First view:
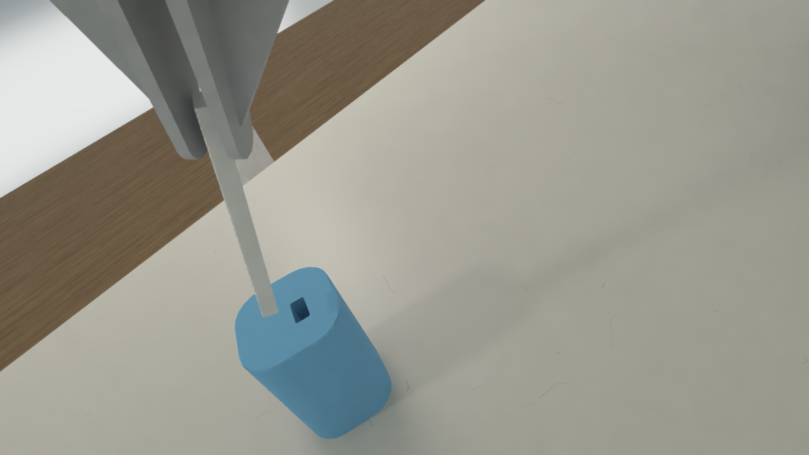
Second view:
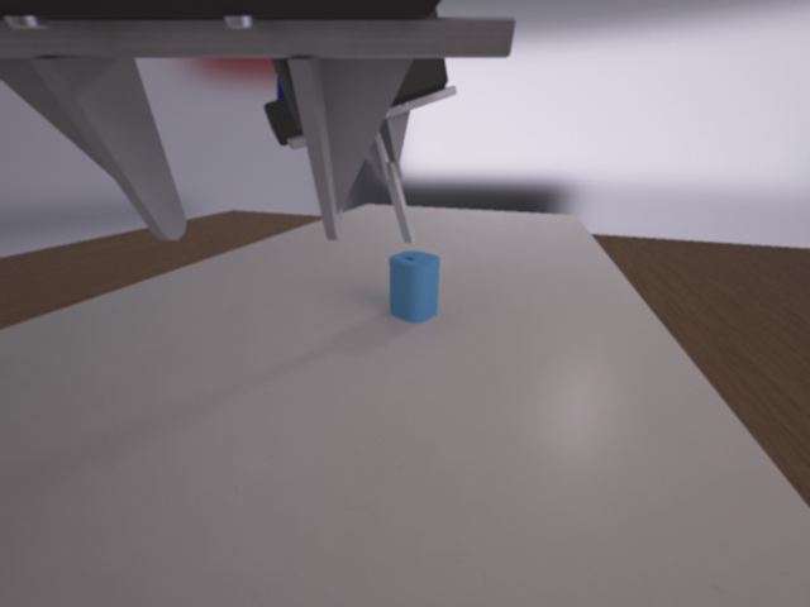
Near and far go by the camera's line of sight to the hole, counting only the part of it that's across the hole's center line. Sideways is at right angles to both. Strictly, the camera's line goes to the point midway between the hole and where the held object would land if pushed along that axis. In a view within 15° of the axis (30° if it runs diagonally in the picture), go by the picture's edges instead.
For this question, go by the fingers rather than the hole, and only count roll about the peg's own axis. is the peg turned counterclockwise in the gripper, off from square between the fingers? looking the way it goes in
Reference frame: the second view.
yes
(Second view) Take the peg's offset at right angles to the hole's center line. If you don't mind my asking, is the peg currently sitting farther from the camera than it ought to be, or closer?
farther
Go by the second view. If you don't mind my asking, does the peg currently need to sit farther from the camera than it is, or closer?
closer
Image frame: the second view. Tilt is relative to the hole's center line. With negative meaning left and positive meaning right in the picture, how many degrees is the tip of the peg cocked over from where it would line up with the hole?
15°
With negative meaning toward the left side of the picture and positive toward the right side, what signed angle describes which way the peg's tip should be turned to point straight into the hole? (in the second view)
-15°
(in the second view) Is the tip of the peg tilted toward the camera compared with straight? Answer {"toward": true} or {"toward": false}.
{"toward": false}
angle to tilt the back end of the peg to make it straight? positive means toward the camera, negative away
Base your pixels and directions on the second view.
-10°
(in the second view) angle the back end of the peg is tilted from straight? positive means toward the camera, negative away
+10°
